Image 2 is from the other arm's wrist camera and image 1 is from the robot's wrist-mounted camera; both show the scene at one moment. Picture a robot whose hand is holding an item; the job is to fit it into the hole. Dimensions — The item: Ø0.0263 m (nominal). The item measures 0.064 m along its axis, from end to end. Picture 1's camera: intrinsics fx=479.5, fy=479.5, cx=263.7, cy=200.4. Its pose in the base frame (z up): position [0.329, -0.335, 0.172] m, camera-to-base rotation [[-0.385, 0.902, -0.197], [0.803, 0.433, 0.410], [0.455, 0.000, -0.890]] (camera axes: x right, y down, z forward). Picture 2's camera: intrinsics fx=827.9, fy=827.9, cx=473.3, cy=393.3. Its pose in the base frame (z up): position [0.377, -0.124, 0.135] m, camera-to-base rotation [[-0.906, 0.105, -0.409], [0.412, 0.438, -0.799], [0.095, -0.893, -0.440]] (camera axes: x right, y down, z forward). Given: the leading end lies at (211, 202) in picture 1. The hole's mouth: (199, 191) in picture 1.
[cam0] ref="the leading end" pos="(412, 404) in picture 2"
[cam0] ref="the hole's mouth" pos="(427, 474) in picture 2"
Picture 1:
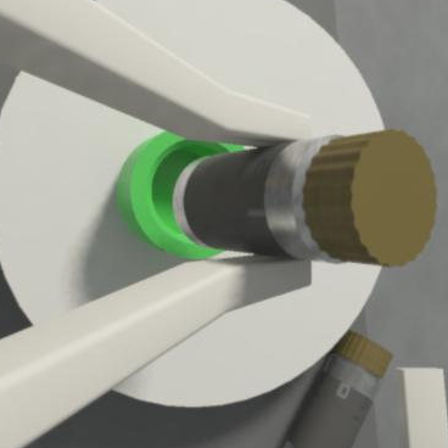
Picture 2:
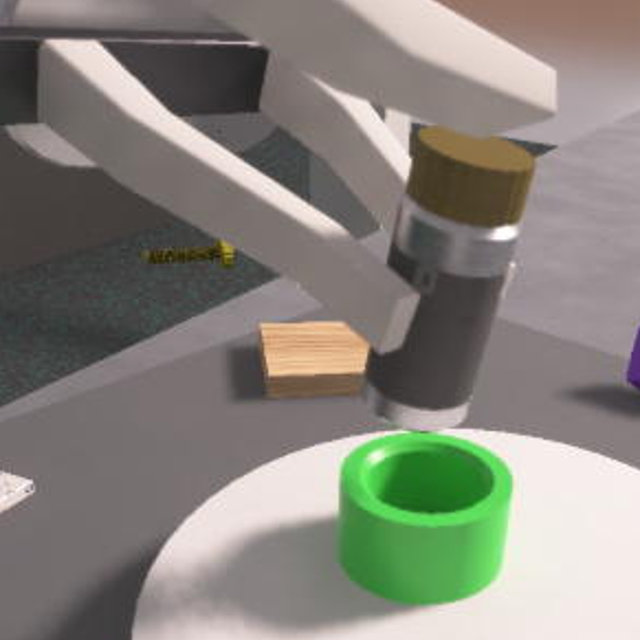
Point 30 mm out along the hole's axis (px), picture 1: (236, 189)
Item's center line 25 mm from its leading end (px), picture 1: (264, 201)
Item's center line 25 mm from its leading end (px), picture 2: (435, 315)
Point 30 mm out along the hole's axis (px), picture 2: (436, 368)
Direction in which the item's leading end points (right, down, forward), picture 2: [-0.24, 0.82, 0.52]
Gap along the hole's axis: 20 mm
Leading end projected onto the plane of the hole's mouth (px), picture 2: (407, 474)
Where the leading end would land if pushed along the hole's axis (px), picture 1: (189, 202)
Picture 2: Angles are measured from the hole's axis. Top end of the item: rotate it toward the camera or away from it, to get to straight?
Away
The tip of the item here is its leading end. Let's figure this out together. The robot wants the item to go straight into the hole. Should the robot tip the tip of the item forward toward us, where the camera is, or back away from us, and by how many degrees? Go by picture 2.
Forward toward us, 6 degrees.
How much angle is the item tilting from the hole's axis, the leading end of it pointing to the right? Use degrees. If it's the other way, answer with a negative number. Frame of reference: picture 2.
-8
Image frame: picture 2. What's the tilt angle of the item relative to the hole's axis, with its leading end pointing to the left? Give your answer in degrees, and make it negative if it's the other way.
+8
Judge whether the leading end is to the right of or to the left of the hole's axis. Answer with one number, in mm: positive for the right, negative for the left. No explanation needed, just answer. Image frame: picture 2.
-5
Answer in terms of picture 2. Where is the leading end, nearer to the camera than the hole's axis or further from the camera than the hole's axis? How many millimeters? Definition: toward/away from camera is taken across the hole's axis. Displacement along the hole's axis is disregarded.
0 mm
